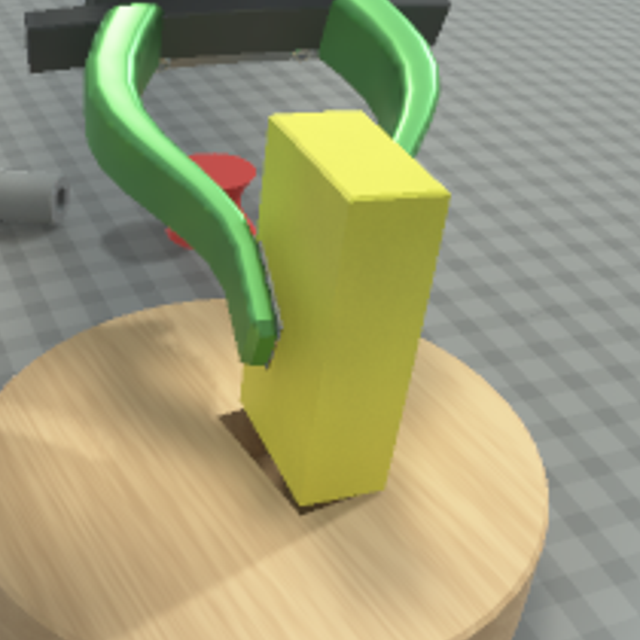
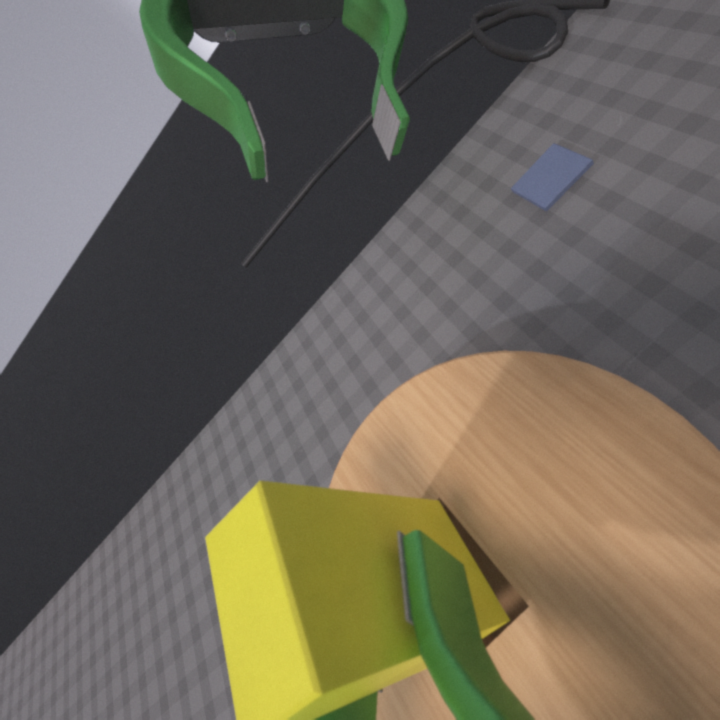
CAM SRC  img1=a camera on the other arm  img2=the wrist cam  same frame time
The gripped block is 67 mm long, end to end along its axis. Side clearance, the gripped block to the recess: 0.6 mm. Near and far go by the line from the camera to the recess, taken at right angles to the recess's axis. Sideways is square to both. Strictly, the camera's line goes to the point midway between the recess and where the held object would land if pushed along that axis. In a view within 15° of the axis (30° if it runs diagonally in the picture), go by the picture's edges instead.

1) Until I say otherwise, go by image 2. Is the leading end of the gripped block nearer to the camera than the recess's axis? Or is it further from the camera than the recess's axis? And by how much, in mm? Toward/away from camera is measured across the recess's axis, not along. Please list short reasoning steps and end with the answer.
Image 2: tip at [447, 572], recess at [456, 570]
Image 1: tip at [309, 445], recess at [297, 450]
Let g be the gap along the axis, d the offset away from image 2's camera, and s the offset downward in image 2
s ≈ 0.1 mm
In image 2 it looks 2.6 mm out along the axis: 0.42 g + 0.91 d = 2.6
In image 1 it looks 1.1 mm out along the axis: 0.77 g + 0.06 d + 0.63 s = 1.1
Solving: g = 1.2 mm, d = 2.3 mm
So: 2.3 mm further

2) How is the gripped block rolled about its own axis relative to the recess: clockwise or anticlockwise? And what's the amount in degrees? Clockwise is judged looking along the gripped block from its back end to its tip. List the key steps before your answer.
Across its tip, its midline runs from [419, 520] to [481, 635]
Matched to the recess, that would run from [414, 525] to [488, 630]
So it's rolled about 8° clockwise
So: 8 degrees clockwise

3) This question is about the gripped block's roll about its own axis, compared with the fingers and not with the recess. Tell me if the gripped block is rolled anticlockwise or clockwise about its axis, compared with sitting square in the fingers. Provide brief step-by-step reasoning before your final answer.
Across its tip, its midline runs from [419, 520] to [481, 635]
Square in the fingers, that would run from [423, 516] to [475, 638]
So it's rolled about 7° anticlockwise
So: anticlockwise

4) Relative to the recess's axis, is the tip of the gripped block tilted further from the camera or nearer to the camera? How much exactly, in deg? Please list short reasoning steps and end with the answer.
Tip at [447, 572]
50 mm back along its center line: [321, 589]
If it were straight, that would be at [332, 593]
The difference has a component of 10.7 px further from the camera
At about 3.98 px/mm, that's 10.7 / 3.98 = 2.7 mm
Its back end leans asin(2.7 / 50) = 3° that way, so its tip points nearer to the camera
So: 3 degrees nearer

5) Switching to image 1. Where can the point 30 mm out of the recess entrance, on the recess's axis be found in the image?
[307, 328]

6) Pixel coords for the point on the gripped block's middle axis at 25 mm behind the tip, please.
[325, 347]

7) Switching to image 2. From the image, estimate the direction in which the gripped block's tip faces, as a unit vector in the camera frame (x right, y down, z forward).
[0.64, 0.30, 0.71]

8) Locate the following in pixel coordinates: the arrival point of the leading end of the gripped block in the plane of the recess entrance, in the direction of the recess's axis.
[449, 572]

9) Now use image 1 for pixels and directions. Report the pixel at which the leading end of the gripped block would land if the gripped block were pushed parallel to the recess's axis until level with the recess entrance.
[308, 450]
